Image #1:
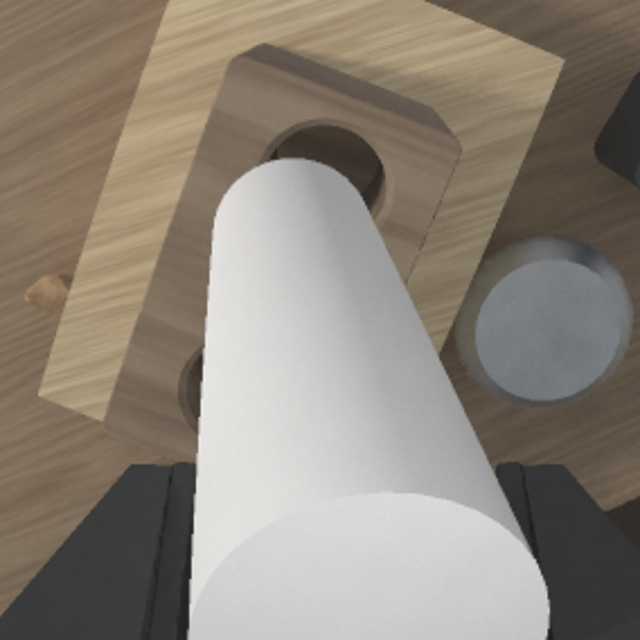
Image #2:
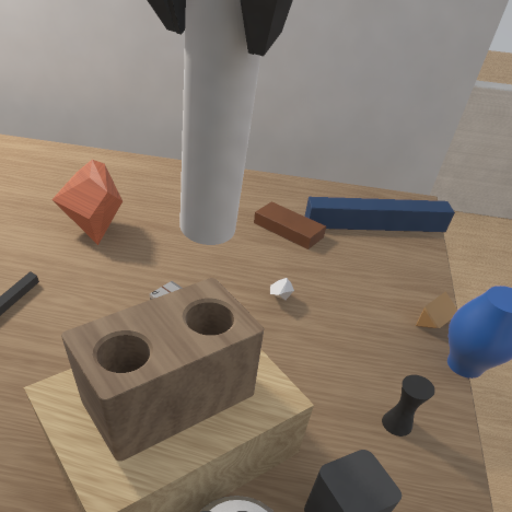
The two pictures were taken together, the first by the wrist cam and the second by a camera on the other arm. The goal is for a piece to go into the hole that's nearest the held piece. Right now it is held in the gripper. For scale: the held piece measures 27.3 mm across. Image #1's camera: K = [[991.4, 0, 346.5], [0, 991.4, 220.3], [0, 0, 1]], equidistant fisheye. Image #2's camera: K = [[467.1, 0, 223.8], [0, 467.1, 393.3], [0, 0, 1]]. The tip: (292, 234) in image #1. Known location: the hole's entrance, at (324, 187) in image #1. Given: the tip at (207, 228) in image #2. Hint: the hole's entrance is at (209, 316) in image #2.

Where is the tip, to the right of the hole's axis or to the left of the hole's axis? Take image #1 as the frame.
Left
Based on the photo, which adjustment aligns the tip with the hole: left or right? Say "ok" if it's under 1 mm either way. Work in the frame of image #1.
Right
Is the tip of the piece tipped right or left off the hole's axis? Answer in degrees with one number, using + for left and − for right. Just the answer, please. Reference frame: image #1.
6.0
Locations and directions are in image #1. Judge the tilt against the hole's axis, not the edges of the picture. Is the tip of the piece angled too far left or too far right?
Too far left
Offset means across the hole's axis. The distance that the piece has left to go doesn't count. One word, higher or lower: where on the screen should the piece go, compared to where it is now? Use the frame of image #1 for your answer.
lower
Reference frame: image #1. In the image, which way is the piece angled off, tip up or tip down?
Tip up
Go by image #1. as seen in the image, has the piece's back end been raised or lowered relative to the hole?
it's been lowered.
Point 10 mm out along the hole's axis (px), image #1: (323, 196)
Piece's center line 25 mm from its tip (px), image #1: (301, 282)
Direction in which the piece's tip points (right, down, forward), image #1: [-0.11, -0.27, 0.96]
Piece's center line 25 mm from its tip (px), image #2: (211, 181)
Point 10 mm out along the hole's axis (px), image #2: (210, 302)
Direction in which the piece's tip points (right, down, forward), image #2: [-0.10, 0.54, 0.84]
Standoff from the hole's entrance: 53.4 mm
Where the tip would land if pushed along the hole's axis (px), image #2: (205, 310)
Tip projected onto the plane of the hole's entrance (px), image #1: (304, 178)
